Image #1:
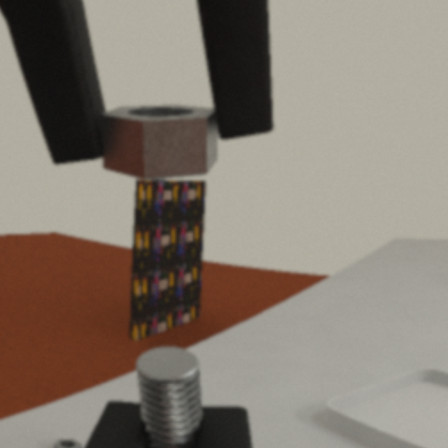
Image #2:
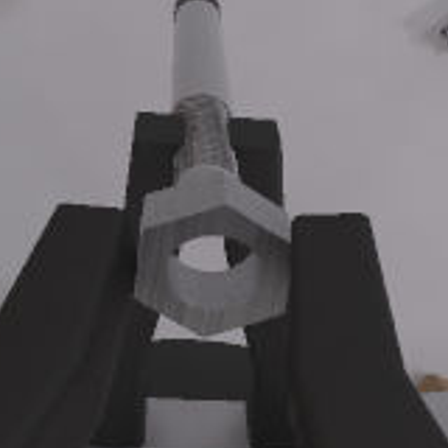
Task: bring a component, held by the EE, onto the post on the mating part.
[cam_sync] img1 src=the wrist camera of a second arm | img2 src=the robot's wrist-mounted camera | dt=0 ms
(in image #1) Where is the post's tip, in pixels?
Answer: [167, 361]

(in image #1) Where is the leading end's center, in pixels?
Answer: [161, 165]

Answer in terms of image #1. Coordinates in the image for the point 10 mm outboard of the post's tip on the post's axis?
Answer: [163, 306]

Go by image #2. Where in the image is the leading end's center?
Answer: [211, 236]

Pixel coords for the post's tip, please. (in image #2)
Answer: [208, 193]

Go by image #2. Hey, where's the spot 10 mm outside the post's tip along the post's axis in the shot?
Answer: [210, 225]

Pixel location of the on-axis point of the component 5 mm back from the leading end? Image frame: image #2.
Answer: [213, 258]

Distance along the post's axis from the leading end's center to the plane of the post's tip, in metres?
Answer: 0.029 m

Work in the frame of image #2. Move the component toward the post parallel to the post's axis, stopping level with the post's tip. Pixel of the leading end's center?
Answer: [204, 137]

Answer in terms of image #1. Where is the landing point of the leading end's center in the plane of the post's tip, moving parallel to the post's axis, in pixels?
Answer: [169, 331]

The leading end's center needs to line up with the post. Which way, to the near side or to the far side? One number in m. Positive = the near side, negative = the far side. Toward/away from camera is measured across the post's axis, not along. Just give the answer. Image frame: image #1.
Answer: 0.010

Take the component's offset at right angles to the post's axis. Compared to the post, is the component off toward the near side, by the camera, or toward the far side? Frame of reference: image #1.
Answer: Toward the far side, 10 mm.

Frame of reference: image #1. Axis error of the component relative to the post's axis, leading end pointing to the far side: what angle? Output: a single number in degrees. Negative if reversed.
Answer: 0
